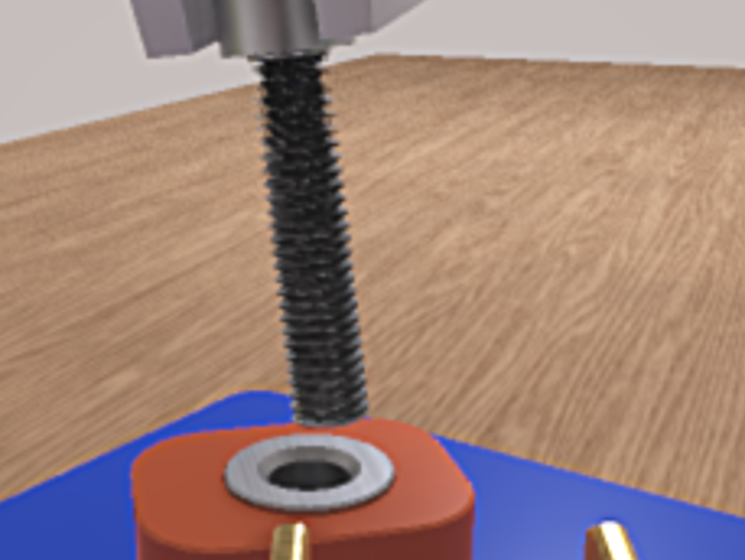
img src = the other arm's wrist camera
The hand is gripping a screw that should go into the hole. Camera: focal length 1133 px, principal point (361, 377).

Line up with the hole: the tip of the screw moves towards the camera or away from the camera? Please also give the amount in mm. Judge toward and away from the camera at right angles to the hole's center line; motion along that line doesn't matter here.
Away, 4 mm

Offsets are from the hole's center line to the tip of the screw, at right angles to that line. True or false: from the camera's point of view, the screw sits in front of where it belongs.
True

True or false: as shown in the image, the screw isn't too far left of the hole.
True

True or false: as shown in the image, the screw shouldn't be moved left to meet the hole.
False

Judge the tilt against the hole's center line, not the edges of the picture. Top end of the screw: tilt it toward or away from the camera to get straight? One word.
toward

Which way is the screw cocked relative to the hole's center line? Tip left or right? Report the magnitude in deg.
Right, 6.0°
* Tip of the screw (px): (331, 416)
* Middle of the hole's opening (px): (309, 467)
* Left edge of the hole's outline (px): (267, 468)
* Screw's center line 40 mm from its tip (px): (292, 85)
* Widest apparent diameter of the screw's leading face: 77 px
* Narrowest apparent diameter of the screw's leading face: 23 px
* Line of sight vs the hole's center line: 64.6°
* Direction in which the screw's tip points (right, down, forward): [0.10, 0.96, 0.27]

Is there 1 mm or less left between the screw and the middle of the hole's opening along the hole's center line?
No
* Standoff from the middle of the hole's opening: 9 mm
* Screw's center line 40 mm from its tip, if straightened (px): (329, 85)
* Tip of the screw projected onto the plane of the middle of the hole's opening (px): (331, 481)
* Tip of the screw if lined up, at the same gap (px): (308, 404)
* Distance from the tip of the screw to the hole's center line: 5 mm
